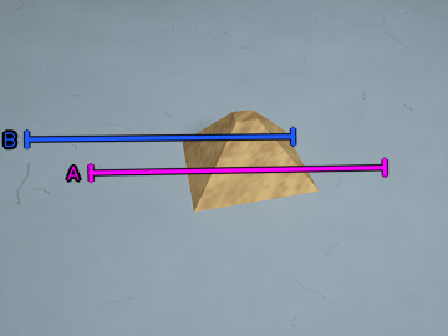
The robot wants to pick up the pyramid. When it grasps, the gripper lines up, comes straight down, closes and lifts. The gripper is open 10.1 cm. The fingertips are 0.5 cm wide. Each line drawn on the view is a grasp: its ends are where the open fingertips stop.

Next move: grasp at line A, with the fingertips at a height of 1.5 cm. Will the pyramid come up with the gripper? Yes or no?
No
